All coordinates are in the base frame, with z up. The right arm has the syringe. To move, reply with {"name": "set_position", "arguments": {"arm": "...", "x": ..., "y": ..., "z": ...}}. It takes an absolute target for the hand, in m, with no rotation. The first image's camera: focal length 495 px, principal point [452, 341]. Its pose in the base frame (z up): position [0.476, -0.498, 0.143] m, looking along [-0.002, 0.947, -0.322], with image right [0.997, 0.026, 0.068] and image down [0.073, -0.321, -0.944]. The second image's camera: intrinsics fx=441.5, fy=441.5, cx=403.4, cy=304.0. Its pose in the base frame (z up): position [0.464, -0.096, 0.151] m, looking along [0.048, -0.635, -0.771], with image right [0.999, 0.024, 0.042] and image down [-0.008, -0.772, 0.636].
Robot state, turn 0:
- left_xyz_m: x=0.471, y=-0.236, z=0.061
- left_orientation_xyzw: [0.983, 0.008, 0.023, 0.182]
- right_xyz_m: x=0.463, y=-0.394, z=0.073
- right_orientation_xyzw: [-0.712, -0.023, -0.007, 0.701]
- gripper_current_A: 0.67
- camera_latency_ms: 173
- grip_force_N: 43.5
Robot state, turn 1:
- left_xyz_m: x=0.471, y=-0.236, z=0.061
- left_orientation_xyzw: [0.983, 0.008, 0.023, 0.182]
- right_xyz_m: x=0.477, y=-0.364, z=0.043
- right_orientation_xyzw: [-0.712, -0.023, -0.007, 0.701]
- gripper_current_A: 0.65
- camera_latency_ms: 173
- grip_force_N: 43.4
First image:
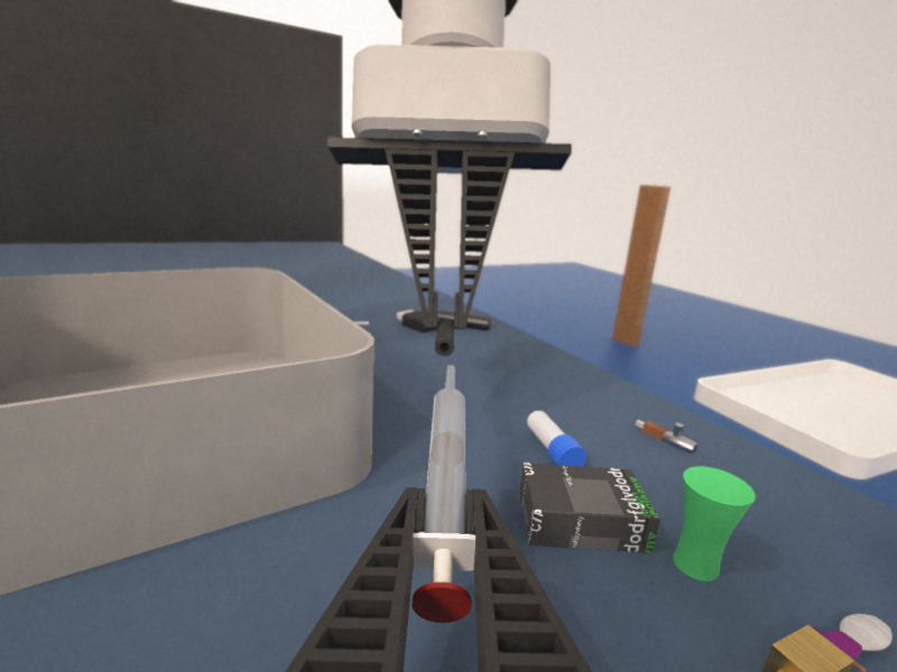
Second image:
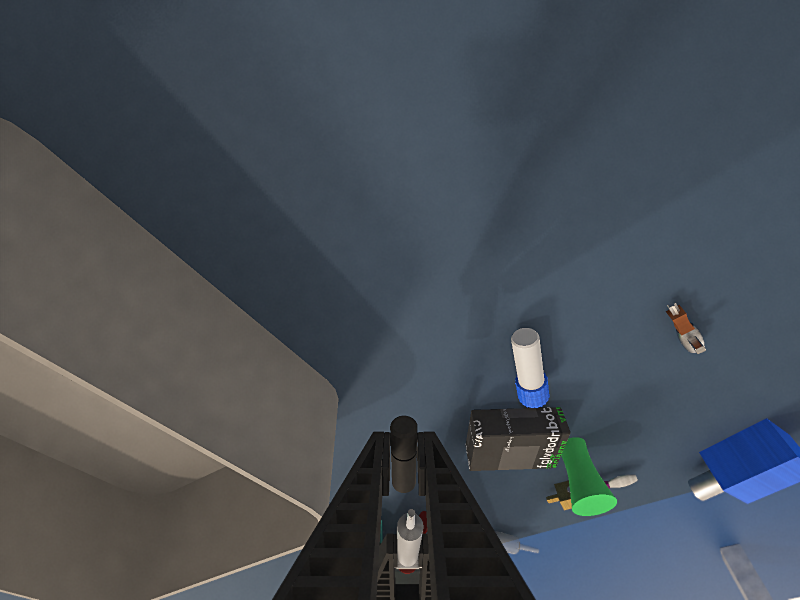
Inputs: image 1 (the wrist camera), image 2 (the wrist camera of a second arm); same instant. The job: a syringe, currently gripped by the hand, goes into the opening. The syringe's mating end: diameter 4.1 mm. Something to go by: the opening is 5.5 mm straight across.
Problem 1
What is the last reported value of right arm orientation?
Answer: [-0.712, -0.023, -0.007, 0.701]

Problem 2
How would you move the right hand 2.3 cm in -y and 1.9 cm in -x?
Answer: {"name": "set_position", "arguments": {"arm": "right", "x": 0.458, "y": -0.387, "z": 0.043}}

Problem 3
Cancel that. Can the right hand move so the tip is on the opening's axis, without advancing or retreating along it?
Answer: {"name": "set_position", "arguments": {"arm": "right", "x": 0.474, "y": -0.364, "z": 0.043}}
